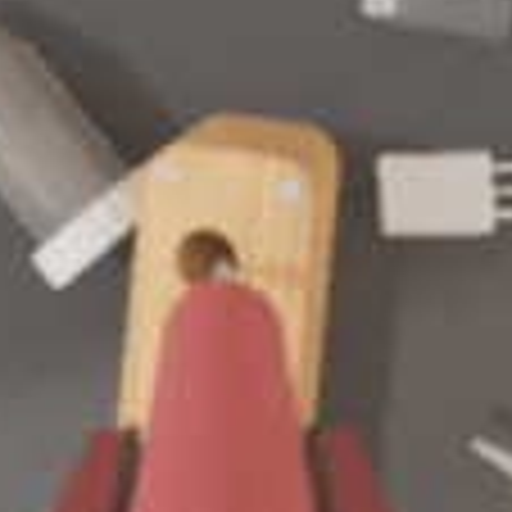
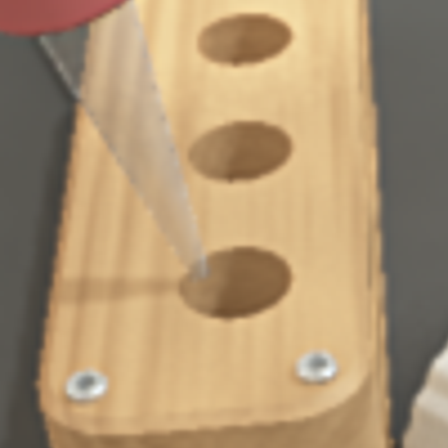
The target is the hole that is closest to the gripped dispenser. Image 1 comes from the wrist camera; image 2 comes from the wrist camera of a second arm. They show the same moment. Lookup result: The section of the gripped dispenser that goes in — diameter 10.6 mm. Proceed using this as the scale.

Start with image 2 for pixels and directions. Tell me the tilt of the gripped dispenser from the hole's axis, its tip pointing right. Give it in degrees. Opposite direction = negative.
+10.9
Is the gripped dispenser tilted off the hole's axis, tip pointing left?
no
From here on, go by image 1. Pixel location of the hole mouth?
(205, 260)
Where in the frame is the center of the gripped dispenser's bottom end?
(223, 265)
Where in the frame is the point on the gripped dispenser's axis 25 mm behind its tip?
(223, 309)
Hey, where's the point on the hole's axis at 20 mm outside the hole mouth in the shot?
(181, 292)
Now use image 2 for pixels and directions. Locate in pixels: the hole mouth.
(236, 282)
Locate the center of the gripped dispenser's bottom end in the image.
(200, 274)
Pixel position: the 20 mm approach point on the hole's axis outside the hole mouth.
(211, 131)
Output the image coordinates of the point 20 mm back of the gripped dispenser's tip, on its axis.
(135, 129)
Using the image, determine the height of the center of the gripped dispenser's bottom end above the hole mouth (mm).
1.4 mm
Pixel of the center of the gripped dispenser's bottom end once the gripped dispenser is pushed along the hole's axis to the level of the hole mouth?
(201, 284)
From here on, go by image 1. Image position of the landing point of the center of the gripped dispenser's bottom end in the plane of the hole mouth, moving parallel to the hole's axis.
(225, 263)
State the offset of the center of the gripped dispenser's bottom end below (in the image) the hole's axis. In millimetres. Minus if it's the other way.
+0.4
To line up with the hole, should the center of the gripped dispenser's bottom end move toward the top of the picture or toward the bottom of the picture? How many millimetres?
up, 0.4 mm
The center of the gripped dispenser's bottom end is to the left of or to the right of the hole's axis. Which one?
right
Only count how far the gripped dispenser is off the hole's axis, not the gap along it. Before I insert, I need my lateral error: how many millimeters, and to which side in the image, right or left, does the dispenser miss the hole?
3.7 mm, right
